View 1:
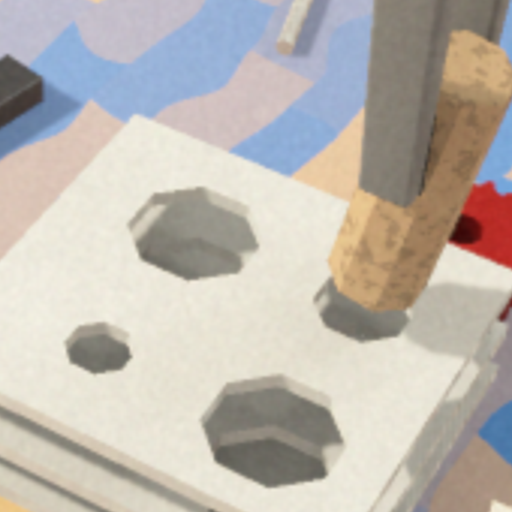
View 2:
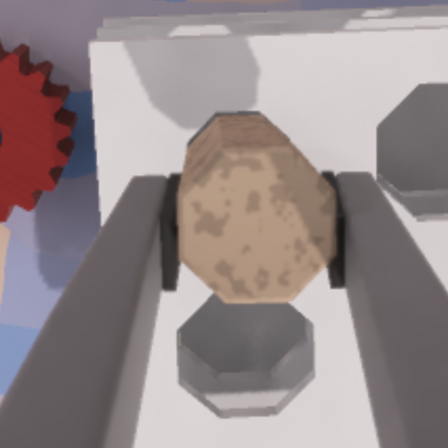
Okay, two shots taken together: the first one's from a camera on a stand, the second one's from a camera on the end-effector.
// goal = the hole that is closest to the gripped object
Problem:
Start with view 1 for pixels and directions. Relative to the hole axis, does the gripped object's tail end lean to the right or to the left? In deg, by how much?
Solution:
right, 9°
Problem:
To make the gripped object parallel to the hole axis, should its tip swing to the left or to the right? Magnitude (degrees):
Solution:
right, 9°
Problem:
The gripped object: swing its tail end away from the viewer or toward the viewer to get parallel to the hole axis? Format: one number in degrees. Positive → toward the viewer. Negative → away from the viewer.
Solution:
-3
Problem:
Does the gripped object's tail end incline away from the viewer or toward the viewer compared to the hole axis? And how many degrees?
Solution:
toward, 3°
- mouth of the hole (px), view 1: (363, 305)
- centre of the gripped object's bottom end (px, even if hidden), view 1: (375, 275)
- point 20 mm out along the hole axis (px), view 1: (373, 246)
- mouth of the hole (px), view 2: (239, 161)
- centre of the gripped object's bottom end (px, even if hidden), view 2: (241, 168)
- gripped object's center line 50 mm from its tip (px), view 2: (251, 204)
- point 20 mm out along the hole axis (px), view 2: (242, 188)
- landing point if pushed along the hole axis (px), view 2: (239, 153)
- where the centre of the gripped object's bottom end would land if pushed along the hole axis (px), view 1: (369, 309)
